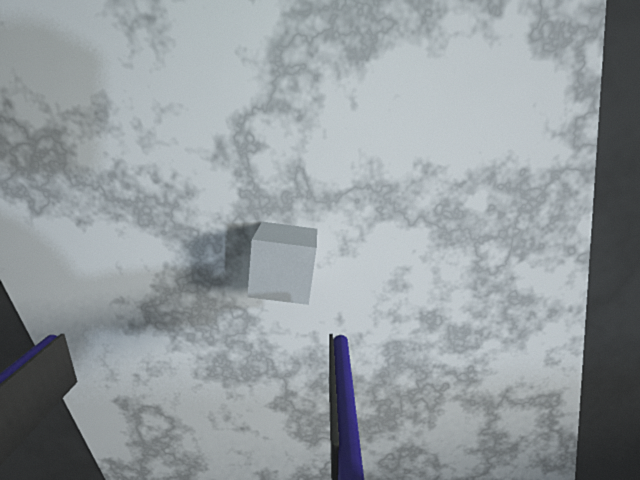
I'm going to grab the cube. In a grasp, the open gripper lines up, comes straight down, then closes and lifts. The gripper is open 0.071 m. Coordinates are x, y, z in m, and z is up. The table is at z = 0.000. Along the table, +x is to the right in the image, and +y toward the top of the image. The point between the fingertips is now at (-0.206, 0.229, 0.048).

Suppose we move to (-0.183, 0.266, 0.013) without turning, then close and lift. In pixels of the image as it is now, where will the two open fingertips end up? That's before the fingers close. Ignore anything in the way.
(185, 198) and (398, 197)

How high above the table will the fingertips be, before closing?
0.013 m

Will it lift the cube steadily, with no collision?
No
